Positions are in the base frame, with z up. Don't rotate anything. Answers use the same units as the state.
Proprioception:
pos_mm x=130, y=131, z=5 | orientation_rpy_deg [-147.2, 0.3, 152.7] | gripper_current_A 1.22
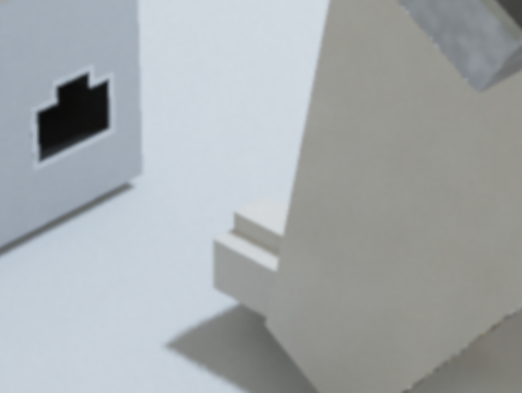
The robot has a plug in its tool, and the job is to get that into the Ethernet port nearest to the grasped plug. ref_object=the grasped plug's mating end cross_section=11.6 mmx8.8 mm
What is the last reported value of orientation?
[-147.2, 0.3, 152.7]
